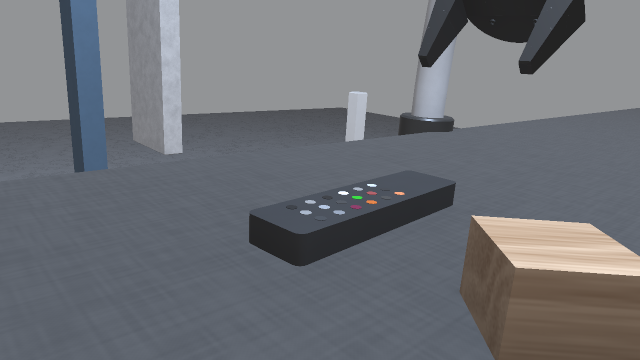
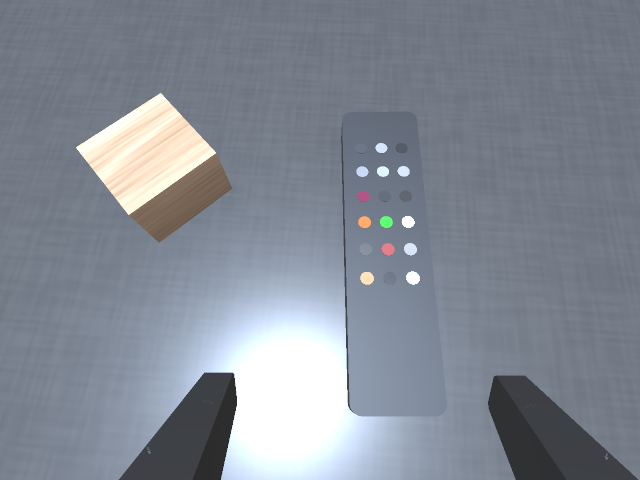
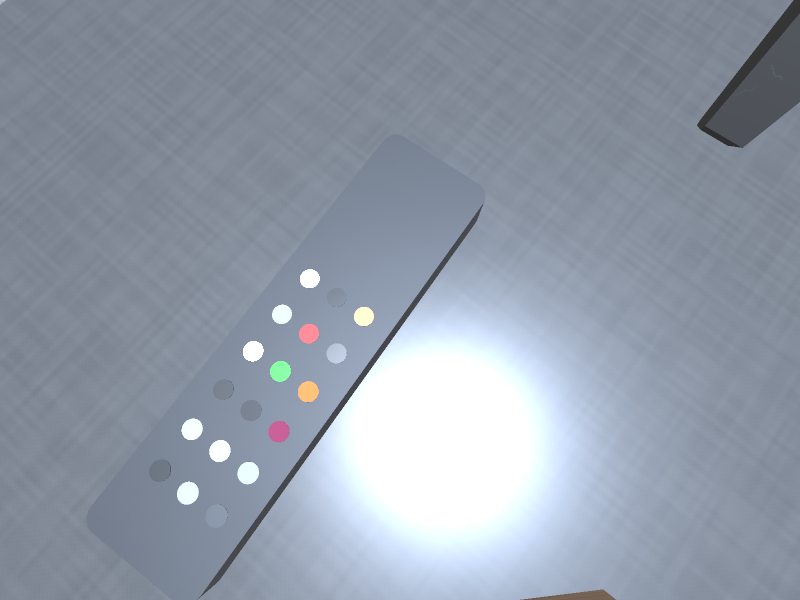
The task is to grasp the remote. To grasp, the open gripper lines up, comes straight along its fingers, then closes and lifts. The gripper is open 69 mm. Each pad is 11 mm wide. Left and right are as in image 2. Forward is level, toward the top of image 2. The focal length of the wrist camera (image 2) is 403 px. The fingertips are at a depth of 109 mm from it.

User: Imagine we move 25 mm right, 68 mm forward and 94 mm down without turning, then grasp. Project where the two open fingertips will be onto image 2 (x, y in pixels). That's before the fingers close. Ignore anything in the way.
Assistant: [325, 259] and [451, 259]

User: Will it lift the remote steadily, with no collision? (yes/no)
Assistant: yes

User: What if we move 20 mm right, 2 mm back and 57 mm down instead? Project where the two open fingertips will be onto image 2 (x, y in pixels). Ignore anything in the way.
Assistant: [314, 393] and [486, 395]

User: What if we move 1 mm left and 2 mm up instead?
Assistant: [229, 386] and [489, 389]

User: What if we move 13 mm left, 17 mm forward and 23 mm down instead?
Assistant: [214, 334] and [417, 335]

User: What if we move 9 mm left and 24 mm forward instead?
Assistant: [212, 299] and [448, 300]
